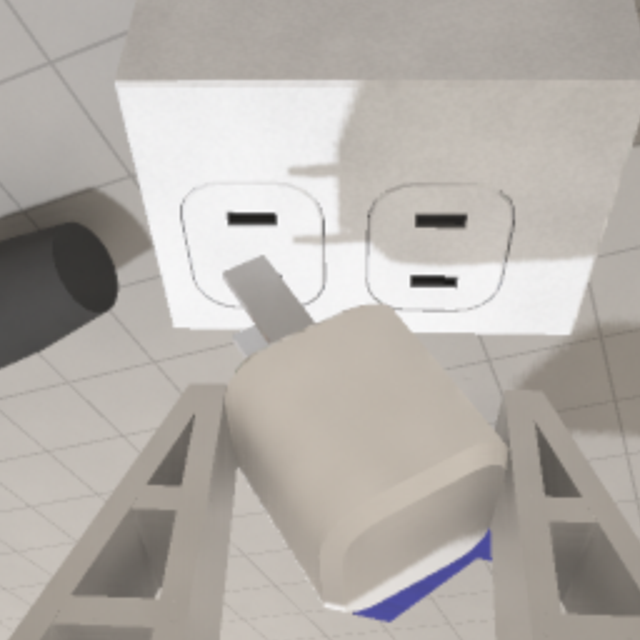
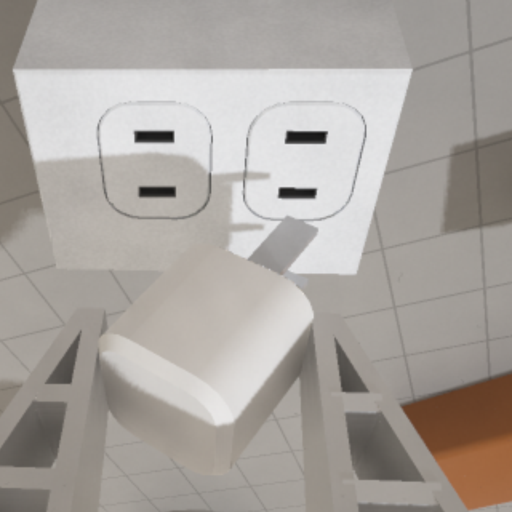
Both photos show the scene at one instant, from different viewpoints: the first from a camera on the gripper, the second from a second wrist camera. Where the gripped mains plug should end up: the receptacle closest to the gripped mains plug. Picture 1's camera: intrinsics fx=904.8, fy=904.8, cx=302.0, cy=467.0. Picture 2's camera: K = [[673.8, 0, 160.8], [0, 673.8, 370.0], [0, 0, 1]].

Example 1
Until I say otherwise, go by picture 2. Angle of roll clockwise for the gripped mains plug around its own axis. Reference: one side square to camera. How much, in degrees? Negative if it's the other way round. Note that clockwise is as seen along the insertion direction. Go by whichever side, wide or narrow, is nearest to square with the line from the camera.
-23
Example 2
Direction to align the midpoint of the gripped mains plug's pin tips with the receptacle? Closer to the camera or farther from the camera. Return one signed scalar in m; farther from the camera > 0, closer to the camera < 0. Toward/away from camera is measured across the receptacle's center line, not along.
-0.0064
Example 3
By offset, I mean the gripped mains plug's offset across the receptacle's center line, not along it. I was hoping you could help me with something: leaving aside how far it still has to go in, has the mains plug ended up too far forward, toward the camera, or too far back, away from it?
back
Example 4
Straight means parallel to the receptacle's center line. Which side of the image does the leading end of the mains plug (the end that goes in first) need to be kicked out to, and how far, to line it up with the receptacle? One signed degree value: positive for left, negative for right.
32°
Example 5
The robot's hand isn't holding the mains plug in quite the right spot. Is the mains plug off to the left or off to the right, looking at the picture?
It's off to the left.
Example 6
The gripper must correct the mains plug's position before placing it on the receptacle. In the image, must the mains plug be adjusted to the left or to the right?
To the right
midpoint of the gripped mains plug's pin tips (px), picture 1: (246, 298)
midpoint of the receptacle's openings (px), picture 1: (255, 250)
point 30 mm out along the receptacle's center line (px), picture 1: (237, 407)
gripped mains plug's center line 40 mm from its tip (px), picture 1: (400, 513)
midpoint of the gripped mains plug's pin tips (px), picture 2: (298, 250)
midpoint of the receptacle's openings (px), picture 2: (301, 166)
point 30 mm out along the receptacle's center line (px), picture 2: (313, 279)
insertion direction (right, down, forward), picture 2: [0.06, -0.80, 0.60]
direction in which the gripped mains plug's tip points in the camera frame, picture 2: [0.59, -0.66, 0.47]
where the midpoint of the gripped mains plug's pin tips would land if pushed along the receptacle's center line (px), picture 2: (293, 194)
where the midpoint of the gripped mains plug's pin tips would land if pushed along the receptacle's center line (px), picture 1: (256, 217)
